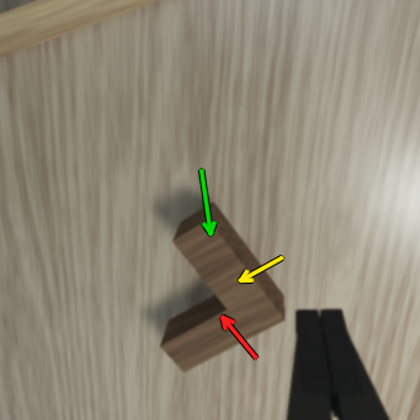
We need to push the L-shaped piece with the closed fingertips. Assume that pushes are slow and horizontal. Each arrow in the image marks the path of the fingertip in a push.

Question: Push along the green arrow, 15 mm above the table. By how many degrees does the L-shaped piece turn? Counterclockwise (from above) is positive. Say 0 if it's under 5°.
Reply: 0
